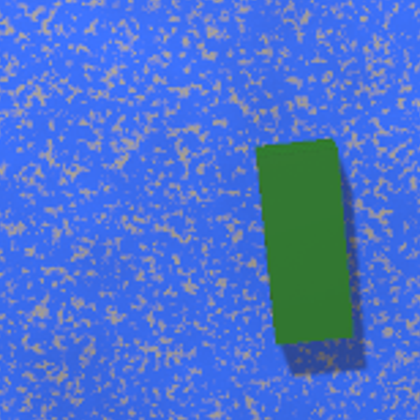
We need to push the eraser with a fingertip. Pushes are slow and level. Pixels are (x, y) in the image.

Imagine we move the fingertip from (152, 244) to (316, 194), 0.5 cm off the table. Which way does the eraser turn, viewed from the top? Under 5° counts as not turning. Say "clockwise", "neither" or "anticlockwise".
clockwise
